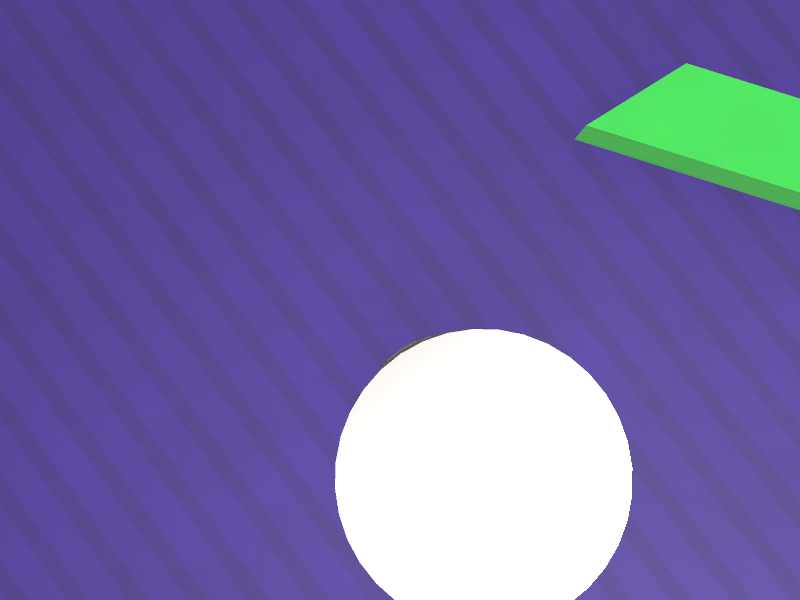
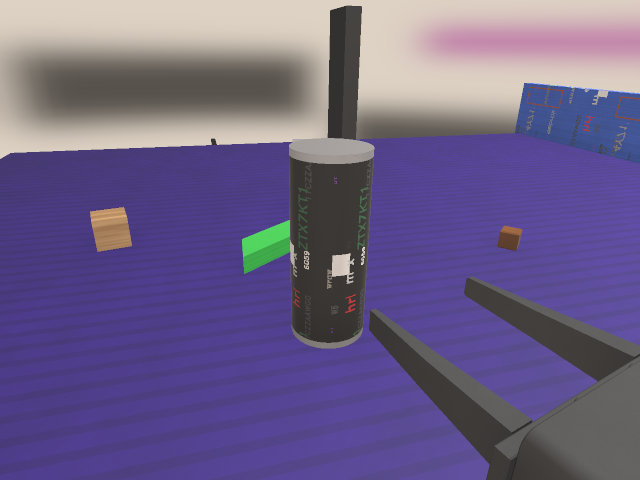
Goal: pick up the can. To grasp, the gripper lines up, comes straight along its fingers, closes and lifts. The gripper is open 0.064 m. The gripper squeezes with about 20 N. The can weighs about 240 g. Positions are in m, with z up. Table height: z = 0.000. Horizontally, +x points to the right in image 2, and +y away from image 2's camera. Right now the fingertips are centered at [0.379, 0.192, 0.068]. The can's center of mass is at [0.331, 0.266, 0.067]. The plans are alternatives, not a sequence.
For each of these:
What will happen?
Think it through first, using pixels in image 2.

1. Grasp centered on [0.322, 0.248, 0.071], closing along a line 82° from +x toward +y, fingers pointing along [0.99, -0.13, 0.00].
Open fingertips: [307, 273] and [321, 231]
Their height above the table: 0.071 m
Way in: a finger hits the can at [298, 223].
Answer: A finger hits the can on the way in.

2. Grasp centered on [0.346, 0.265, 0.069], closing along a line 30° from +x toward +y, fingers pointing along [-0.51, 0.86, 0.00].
Open fingertips: [310, 252] and [388, 233]
Their height above the table: 0.069 m
Way in: a finger hits the can at [317, 264].
Answer: A finger hits the can on the way in.

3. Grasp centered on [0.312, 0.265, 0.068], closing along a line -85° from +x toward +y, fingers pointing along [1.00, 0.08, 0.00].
Open fingertips: [299, 225] and [303, 263]
Their height above the table: 0.068 m
Way in: clear.
The fingers overlap it by 0.007 m from their tips.
They meet a corner or a slope.
That's too steep for friction to hold.
Answer: It slips out as the fingers close.

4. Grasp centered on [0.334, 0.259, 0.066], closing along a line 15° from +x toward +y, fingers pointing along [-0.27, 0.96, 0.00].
Open fingertips: [286, 255] and [377, 245]
Their height above the table: 0.066 m
Way in: clear.
The fingers overlap it by 0.019 m from their tips.
Width at the pads: 0.050 m
Once gripped, the pads press on it about 15° from head-on.
Weight: about 240 g
Center of mass: [329, 244]
The pads can hold that.
Answer: It's held firmly, and lifts cleanly.

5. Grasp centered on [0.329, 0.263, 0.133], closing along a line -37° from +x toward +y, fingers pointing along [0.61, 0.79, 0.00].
Open fingertips: [288, 141] and [372, 155]
Their height above the table: 0.133 m
Way in: clear.
The fingers overlap it by 0.023 m from their tips.
Width at the pads: 0.051 m
Once gripped, the pads press on it about 5° from head-on.
Weight: about 240 g
Center of mass: [329, 244]
The pads can hold that.
Answer: It's held firmly, and lifts cleanly.
